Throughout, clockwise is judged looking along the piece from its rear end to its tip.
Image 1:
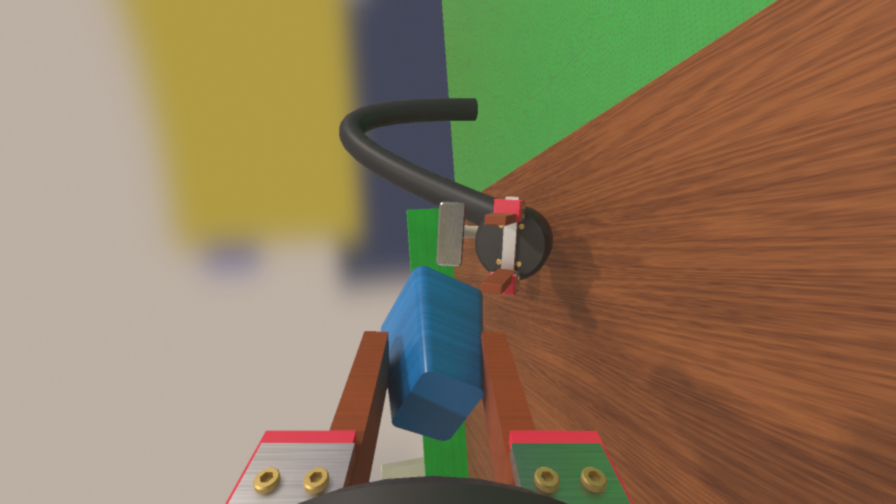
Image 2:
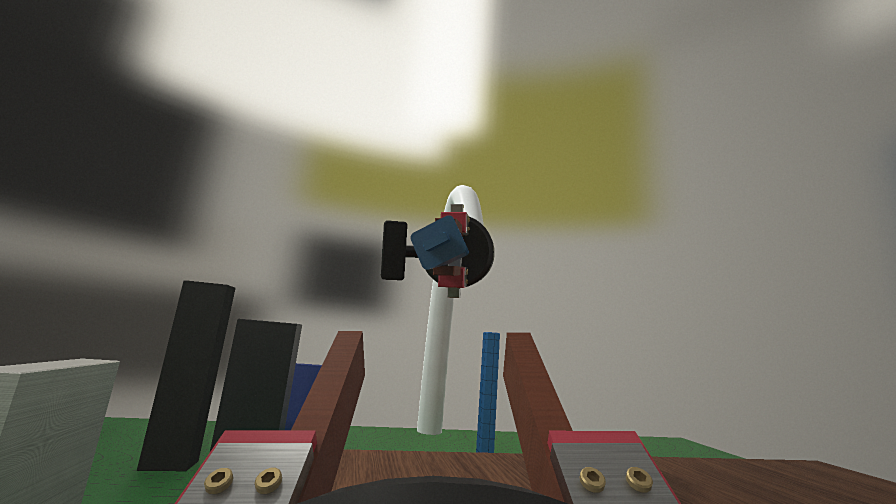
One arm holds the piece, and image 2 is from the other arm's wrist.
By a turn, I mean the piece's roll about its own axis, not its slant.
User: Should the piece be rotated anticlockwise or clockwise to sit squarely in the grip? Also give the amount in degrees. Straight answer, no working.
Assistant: 27° anticlockwise
